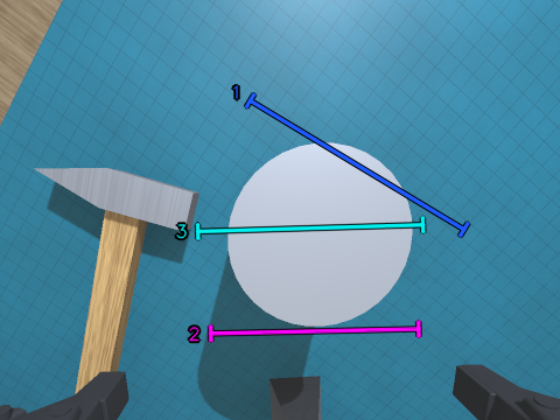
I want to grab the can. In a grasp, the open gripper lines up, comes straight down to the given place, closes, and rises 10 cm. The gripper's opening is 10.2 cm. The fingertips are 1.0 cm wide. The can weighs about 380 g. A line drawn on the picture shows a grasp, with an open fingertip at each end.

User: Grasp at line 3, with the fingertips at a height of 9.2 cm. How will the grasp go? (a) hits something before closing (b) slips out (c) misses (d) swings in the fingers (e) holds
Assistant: e
